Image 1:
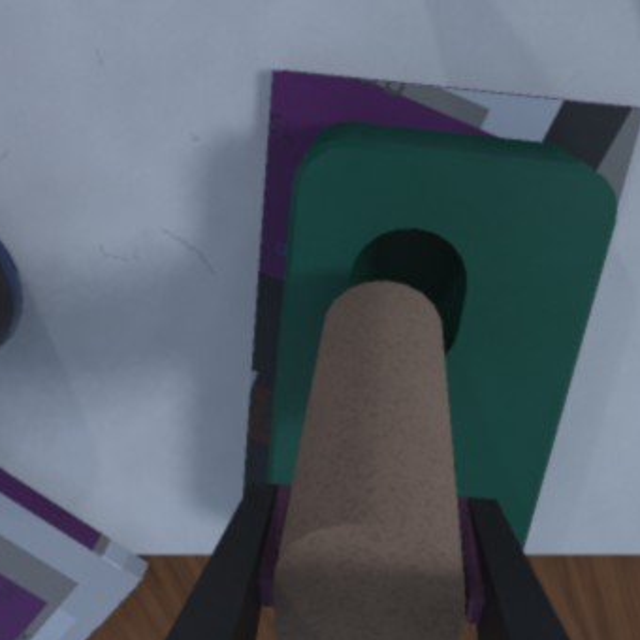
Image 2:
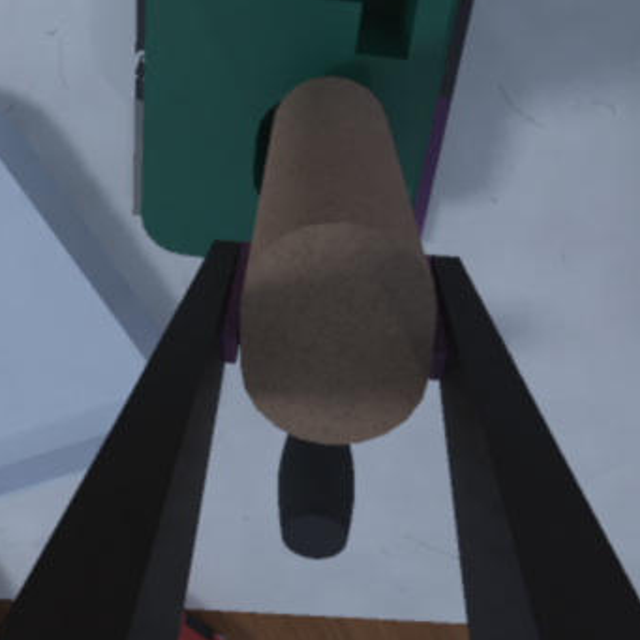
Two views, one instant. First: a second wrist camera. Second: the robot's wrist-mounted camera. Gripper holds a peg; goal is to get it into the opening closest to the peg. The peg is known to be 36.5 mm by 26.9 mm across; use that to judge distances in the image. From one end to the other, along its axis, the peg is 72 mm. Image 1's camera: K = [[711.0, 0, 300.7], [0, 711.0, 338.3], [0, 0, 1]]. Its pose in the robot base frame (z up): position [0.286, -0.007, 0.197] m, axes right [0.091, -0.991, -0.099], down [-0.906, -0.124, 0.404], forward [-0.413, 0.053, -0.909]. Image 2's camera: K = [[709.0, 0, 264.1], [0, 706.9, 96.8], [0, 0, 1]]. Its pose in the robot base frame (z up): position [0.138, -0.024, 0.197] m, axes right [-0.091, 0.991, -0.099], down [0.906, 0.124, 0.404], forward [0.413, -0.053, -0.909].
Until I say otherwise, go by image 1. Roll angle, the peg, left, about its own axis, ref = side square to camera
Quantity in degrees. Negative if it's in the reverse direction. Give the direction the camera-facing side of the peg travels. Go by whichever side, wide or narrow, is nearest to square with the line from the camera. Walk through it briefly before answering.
Across its tip, its midline runs from (322, 348) to (440, 356)
Square to the camera, that would run from (322, 349) to (440, 355)
So it's rolled about 0°
Final answer: 0

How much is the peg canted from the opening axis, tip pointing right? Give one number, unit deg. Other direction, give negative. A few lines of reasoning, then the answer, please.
Tip at (380, 352)
50 mm back along its center line: (372, 506)
If it were straight, that would be at (381, 479)
The difference has a component of 11.1 px left
At about 5.97 px/mm, that's 11.1 / 5.97 = 1.9 mm
Its back end leans asin(1.9 / 50) = 2° that way, so its tip points right
Final answer: +2

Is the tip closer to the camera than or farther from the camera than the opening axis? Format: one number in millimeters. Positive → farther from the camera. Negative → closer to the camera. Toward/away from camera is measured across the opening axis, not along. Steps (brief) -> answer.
Image 1: tip at (380, 352), opening at (404, 304)
Image 2: tip at (328, 150), opening at (307, 160)
Let g be the gap along the axis, d the offset away from image 1's camera, and s the offset to the right in image 1
s ≈ -6.0 mm
In image 1 it looks 10.5 mm out along the axis: 0.36 g + 0.93 d + 0.05 s = 10.5
In image 2 it looks -2.9 mm out along the axis: 0.49 g - 0.86 d + 0.13 s = -2.9
Solving: g = 9.6 mm, d = 7.9 mm
Final answer: +7.9

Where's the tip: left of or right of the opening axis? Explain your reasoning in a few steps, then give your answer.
Tip at (380, 352), opening at (404, 304)
Gap along the axis ≈ 9.6 mm
Pushed straight in, it lands at (380, 335)
Its miss has a component of 25.2 px left
Scale that way ≈ 4.2 px/mm
Offset = 25.2 / 4.2 = 6.0 mm
Final answer: Left

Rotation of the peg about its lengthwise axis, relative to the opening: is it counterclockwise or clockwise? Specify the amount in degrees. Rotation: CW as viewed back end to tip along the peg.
Counterclockwise, 5°

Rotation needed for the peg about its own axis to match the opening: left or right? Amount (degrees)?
Right, 5°

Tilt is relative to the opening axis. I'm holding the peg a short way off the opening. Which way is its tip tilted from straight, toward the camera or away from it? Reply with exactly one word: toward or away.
toward

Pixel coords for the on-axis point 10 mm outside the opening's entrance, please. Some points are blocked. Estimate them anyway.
(405, 320)

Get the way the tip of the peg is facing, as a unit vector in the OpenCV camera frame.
[0.12, -0.51, 0.85]

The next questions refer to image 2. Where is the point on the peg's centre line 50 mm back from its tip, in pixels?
(332, 258)

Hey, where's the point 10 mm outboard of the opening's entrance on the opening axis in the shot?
(305, 180)

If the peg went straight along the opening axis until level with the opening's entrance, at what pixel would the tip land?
(329, 132)
